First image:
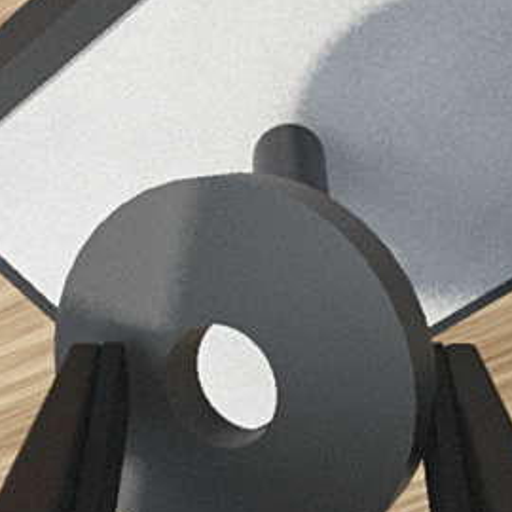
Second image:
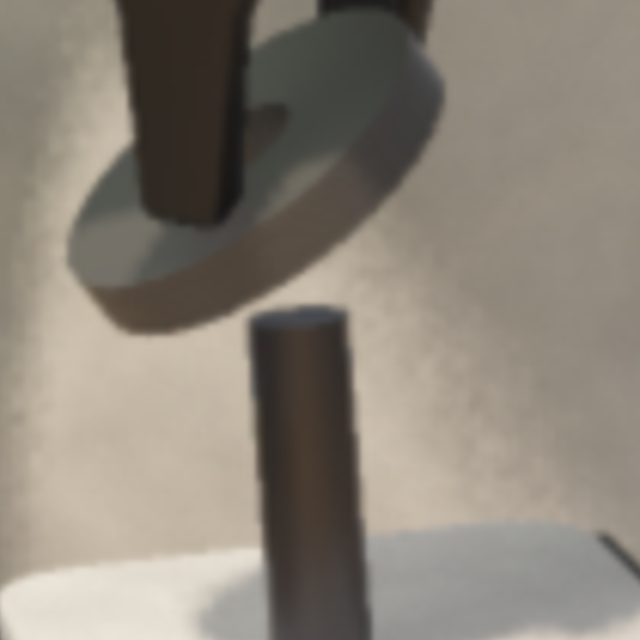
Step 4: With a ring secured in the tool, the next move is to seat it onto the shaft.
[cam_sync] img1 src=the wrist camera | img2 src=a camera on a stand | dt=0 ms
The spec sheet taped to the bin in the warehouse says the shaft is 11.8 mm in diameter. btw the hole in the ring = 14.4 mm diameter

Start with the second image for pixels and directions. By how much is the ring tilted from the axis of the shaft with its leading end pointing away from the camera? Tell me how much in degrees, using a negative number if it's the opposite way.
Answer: 16
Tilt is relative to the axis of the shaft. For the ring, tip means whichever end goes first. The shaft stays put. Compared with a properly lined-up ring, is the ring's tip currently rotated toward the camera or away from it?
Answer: The tip is rotated 16° away from the camera.
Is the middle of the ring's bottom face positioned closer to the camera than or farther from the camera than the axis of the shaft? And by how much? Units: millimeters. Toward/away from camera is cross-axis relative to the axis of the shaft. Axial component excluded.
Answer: 5.7 mm closer
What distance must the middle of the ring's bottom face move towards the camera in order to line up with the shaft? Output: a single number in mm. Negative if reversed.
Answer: -5.7
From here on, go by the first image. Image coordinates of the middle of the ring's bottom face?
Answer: (249, 371)
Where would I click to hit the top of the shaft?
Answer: (295, 294)
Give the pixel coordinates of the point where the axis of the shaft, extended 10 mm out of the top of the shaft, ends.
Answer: (297, 338)
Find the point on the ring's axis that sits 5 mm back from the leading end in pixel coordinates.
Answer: (229, 381)
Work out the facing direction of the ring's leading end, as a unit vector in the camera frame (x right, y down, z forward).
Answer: [0.44, -0.28, 0.85]
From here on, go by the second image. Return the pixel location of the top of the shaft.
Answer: (297, 316)
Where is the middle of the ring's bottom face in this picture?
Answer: (274, 196)
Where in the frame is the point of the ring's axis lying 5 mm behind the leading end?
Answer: (248, 163)
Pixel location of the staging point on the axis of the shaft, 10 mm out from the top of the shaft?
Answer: (291, 229)
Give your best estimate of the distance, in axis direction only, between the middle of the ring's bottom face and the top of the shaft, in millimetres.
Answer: 15.0
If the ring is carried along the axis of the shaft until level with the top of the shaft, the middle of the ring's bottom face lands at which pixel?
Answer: (283, 327)
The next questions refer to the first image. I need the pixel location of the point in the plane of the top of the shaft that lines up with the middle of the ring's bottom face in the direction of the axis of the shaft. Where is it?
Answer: (251, 302)
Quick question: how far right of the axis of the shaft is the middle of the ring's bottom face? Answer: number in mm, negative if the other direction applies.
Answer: -5.8
